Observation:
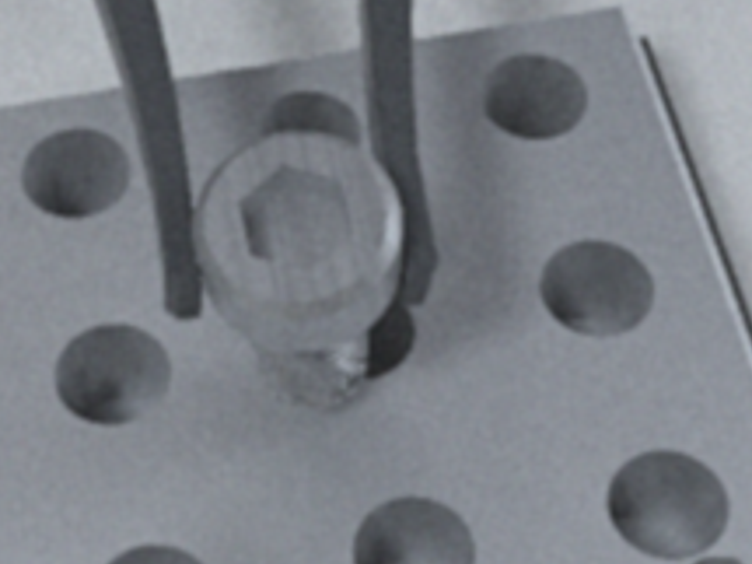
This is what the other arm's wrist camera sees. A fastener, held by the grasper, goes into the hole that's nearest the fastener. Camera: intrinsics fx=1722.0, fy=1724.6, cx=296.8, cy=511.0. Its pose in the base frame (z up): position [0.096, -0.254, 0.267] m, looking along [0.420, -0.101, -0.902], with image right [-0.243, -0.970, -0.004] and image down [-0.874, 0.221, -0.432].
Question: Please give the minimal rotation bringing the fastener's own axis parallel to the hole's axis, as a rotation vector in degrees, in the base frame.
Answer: [5, 7, 0]
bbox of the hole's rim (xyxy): [299, 281, 415, 380]
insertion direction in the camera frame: [0.00, 0.43, 0.90]
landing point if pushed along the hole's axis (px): [312, 383]
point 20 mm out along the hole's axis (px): [361, 253]
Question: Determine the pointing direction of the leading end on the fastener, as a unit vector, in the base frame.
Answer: [0.12, -0.08, -0.99]
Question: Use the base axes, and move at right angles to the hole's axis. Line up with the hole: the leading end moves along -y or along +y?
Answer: -y
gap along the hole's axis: 6.8 mm
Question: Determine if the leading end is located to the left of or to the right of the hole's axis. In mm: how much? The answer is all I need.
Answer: 6.4 mm left
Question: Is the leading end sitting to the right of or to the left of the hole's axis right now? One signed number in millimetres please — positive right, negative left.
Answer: -6.4
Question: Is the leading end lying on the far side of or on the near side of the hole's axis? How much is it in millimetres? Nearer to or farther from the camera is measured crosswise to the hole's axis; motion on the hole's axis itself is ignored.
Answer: 9.1 mm to the near side
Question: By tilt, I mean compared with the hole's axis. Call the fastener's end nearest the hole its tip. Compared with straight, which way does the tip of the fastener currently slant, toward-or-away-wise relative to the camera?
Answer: Away from the camera
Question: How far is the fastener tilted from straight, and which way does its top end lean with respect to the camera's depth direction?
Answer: 8 degrees, top end toward the camera
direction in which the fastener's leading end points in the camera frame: [0.05, 0.30, 0.95]
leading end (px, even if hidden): [312, 359]
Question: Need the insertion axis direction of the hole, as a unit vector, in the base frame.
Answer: [0.00, 0.00, -1.00]
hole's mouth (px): [357, 330]
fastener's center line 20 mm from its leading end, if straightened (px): [313, 280]
